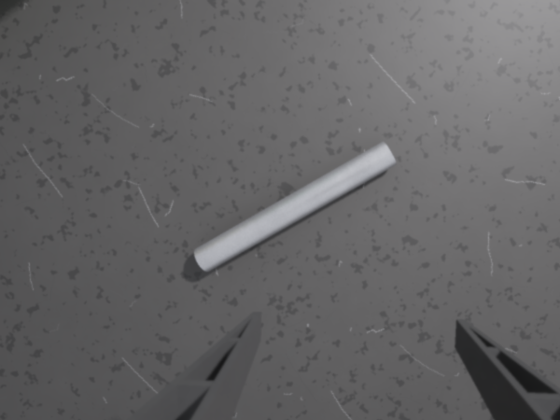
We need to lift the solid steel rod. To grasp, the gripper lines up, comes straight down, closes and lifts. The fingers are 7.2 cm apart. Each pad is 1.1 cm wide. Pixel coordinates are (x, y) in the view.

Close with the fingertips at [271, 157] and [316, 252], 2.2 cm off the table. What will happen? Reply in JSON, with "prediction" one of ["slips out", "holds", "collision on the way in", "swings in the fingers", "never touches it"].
{"prediction": "never touches it"}
